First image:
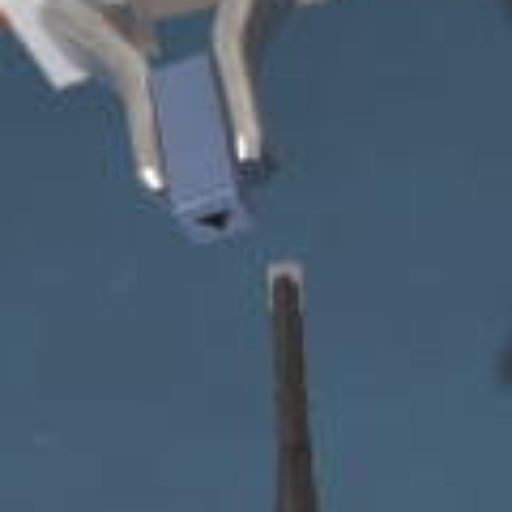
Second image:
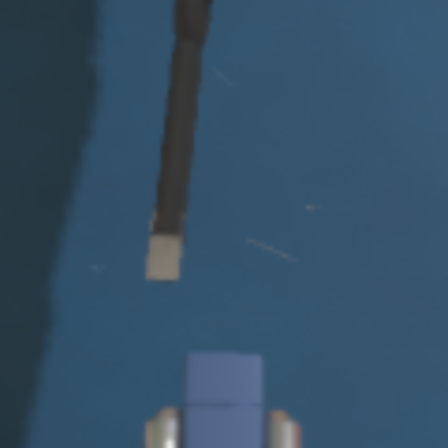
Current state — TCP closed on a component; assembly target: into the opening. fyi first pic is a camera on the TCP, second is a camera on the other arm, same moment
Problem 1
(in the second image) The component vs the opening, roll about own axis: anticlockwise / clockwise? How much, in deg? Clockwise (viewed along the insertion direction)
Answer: Unclear from this view: probably between 14 degrees clockwise and 40 degrees anticlockwise. A closer look or another angle would help.

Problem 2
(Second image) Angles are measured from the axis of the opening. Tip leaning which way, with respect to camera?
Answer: Away from the camera.

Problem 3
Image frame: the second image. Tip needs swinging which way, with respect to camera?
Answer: Toward the camera.

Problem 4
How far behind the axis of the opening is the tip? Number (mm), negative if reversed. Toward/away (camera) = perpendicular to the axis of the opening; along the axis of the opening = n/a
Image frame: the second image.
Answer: -1.1

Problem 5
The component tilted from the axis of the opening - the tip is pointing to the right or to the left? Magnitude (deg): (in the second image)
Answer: Left, 4 degrees
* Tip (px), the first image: (284, 269)
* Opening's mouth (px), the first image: (216, 219)
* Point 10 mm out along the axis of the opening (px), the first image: (229, 285)
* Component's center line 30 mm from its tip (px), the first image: (294, 461)
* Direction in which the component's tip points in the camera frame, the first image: [-0.06, -0.83, 0.55]
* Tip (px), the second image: (163, 281)
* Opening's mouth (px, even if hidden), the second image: (223, 369)
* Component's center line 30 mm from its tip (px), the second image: (188, 51)
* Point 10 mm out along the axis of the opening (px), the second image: (224, 294)
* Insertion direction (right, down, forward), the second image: [-0.02, 0.94, -0.35]
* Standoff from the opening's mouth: 10.9 mm
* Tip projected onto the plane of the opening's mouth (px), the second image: (160, 363)
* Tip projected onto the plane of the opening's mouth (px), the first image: (268, 197)

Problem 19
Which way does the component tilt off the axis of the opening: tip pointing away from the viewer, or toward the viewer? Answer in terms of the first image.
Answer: Away

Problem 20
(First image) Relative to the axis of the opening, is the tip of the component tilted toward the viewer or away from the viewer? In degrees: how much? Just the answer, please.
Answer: Away, 18 degrees

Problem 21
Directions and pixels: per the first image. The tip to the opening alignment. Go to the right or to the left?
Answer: Left

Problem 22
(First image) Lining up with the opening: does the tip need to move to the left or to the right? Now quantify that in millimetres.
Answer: Left, 7.0 mm

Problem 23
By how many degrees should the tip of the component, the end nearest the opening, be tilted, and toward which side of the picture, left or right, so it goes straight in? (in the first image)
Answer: 7° to the left

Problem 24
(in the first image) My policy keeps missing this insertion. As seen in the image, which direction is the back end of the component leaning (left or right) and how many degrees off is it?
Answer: Left, 7 degrees
